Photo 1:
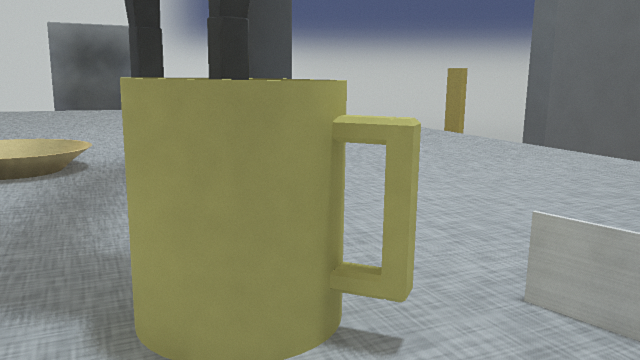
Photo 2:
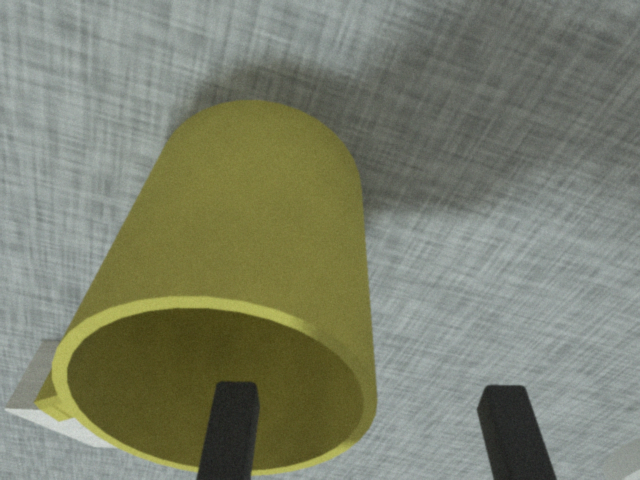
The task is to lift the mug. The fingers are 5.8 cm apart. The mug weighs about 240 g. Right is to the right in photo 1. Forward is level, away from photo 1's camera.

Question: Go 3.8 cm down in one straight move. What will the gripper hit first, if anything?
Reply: Nothing
